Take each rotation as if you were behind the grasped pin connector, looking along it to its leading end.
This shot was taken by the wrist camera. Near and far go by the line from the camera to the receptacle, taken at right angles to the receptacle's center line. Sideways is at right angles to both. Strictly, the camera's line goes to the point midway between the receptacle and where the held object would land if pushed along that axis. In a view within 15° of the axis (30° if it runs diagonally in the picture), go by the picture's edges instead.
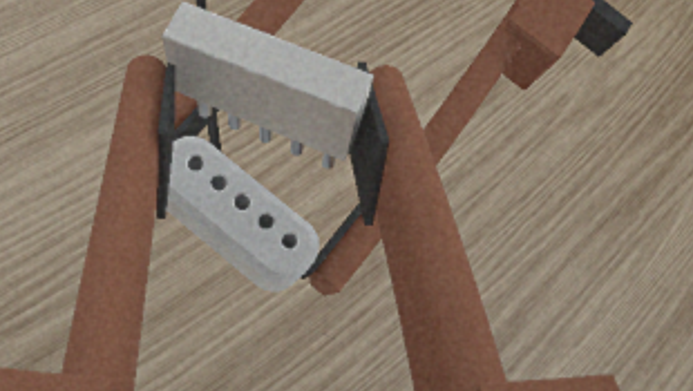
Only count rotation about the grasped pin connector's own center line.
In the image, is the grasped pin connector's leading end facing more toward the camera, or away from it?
away
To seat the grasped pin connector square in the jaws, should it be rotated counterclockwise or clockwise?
counterclockwise
